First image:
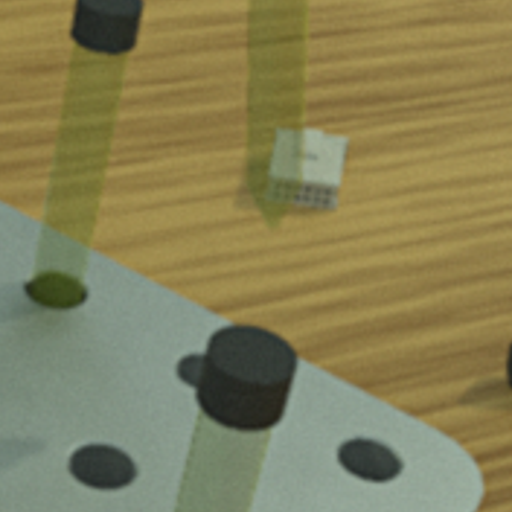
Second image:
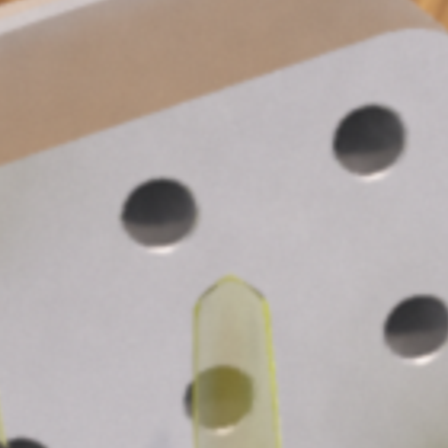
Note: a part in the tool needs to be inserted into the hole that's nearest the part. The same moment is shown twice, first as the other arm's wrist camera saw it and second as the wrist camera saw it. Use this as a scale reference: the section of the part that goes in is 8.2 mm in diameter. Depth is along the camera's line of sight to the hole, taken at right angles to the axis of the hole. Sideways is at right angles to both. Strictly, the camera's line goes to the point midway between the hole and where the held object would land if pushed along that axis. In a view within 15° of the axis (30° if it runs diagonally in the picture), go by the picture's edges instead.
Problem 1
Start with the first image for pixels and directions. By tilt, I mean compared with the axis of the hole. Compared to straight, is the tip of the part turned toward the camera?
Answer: Yes

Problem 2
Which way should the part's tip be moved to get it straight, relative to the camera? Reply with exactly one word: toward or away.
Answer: away

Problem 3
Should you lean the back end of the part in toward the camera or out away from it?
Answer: toward

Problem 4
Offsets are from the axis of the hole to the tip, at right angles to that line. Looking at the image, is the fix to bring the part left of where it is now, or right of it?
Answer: The fix is to bring it left.

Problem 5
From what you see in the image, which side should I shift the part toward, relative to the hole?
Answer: The left

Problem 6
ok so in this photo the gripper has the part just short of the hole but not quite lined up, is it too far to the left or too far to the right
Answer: too far to the right

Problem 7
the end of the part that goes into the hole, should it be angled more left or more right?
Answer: left

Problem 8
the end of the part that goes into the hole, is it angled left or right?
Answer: right
